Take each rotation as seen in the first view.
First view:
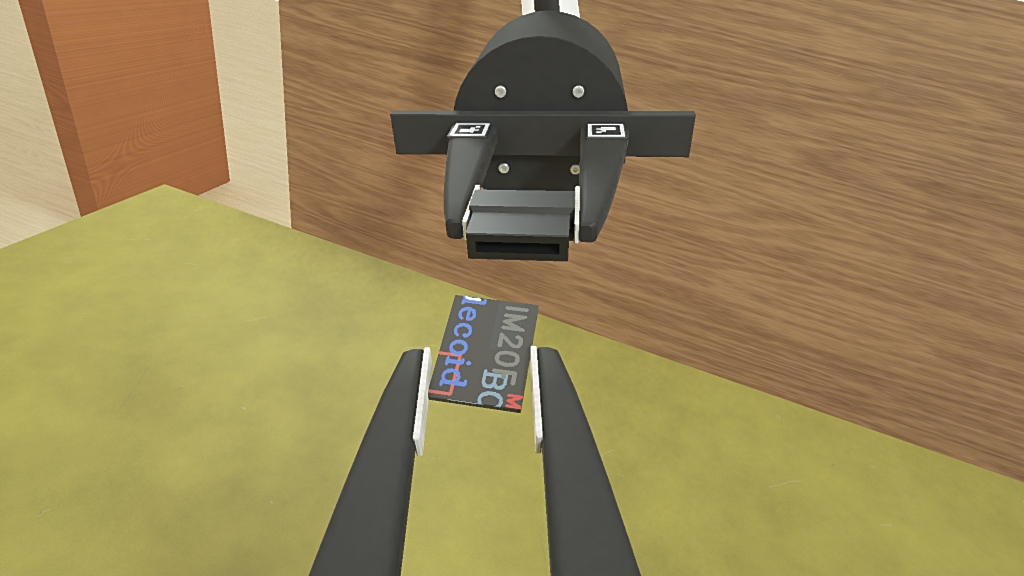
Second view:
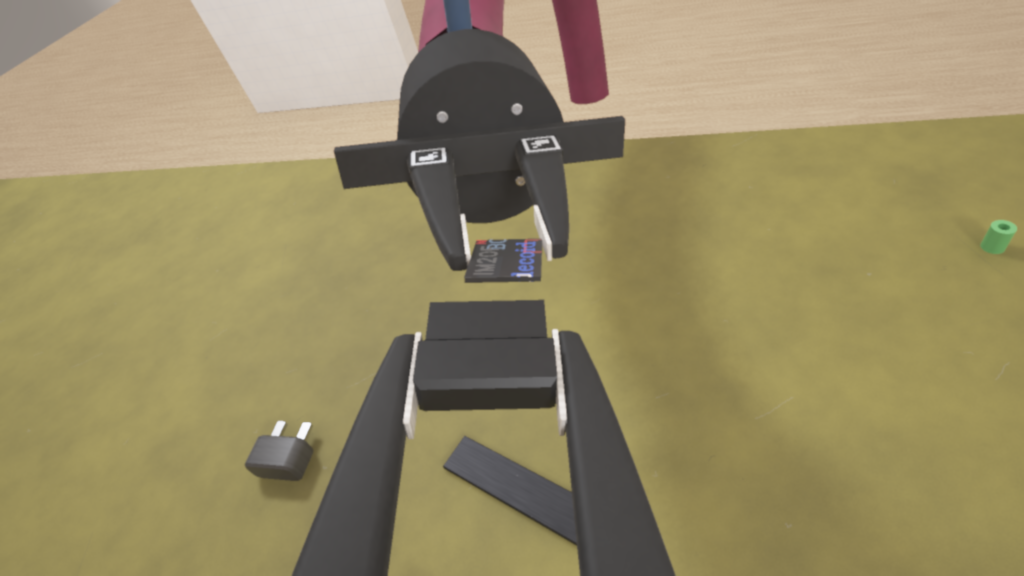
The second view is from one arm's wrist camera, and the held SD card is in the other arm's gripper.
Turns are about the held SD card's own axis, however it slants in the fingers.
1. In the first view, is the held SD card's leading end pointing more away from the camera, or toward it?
Away
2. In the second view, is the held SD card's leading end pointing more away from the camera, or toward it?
Toward
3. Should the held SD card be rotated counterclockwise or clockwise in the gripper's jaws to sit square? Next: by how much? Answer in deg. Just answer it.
Clockwise, 2°
